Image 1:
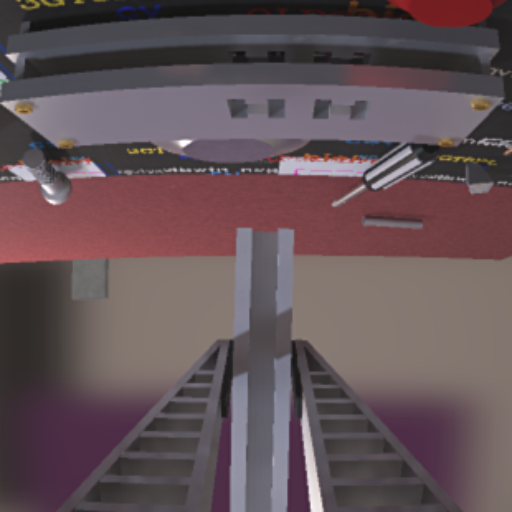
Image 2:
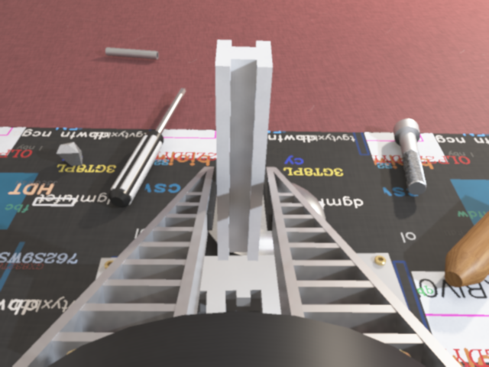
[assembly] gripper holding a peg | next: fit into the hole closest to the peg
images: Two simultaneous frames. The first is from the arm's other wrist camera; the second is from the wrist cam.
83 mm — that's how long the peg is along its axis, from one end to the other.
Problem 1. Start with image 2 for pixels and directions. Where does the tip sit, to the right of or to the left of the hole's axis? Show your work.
Tip at [238, 245], hole at [243, 304]
Gap along the axis ≈ 38.5 mm
Pushed straight in, it lands at [237, 305]
Its miss has a component of 6.1 px to the left
Scale that way ≈ 2.22 px/mm
Offset = 6.1 / 2.22 = 2.7 mm
Answer: Left
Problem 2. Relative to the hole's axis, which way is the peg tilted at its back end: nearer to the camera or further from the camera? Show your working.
If it were straight, the peg would be seen about 44° from end-on
It's seen about 41° from end-on
Its back end leans 44 - 41 = 3° nearer to the camera, so its tip points further from the camera
Answer: Nearer
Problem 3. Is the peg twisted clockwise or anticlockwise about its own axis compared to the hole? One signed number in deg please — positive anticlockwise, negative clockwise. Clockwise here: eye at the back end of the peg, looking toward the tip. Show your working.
Across its tip, its midline runs from [218, 244] to [257, 245]
Matched to the hole, that would run from [218, 245] to [257, 245]
So it's rolled about 2° clockwise
Answer: -2
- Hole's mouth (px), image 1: [257, 108]
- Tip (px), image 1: [265, 234]
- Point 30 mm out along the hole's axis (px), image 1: [255, 205]
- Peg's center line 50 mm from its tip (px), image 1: [260, 409]
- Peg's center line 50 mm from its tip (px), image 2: [241, 145]
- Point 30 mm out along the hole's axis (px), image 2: [244, 259]
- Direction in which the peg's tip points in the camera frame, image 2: [-0.03, 0.74, 0.67]
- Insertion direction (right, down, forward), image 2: [-0.01, 0.78, 0.63]
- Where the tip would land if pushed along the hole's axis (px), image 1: [266, 108]
